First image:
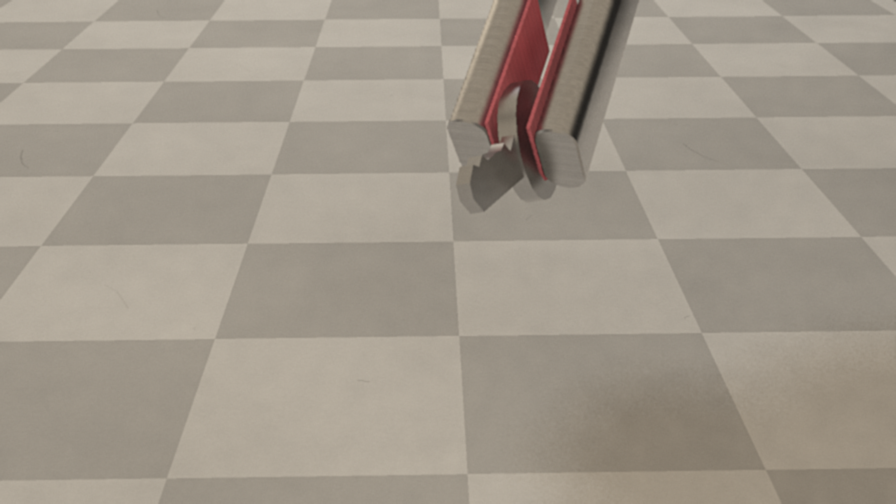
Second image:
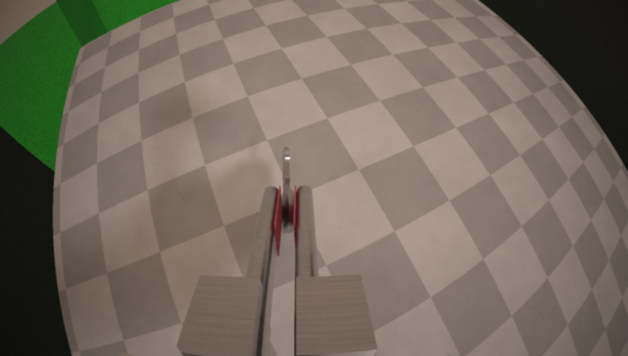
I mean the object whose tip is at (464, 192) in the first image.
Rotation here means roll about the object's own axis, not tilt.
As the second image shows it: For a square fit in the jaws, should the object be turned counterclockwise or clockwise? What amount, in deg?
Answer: Counterclockwise, 15°

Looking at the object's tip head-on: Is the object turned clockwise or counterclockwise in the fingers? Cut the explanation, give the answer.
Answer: Counterclockwise

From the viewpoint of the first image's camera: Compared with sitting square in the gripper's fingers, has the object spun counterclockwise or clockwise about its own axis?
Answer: Counterclockwise
